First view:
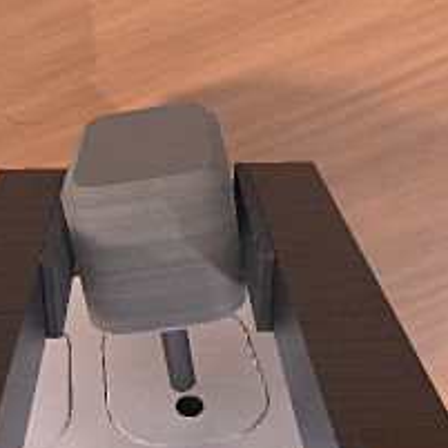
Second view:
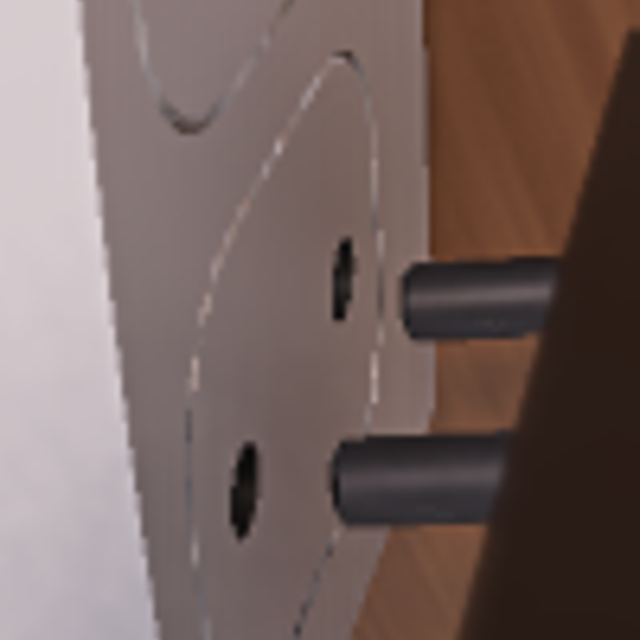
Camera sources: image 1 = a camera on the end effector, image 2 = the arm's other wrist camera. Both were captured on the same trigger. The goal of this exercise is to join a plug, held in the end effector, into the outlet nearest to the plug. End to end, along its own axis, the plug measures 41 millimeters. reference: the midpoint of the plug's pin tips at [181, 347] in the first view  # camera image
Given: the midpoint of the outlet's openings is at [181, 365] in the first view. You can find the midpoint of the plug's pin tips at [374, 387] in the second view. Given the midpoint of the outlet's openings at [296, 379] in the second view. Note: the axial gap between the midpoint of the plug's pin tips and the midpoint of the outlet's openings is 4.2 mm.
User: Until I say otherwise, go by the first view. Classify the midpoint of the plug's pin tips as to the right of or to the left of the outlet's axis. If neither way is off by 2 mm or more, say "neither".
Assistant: neither

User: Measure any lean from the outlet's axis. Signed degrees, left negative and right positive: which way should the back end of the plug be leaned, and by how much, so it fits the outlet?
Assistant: +8°
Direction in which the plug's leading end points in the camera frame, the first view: [0.15, 0.92, 0.35]
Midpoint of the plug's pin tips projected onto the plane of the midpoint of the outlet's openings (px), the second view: [296, 378]
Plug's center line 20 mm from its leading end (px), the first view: [163, 251]
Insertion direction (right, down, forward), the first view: [0.01, 0.91, 0.41]
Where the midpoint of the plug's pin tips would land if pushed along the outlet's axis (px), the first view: [181, 365]

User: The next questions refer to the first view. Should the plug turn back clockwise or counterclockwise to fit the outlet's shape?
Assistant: counterclockwise

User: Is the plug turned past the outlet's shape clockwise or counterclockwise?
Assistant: clockwise
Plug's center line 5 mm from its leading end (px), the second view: [469, 382]
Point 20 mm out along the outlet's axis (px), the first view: [181, 274]

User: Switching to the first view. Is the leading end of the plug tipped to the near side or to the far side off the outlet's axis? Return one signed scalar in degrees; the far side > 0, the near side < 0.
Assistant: -3

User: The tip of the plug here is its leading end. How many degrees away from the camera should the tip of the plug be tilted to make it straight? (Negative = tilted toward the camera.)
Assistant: 3°
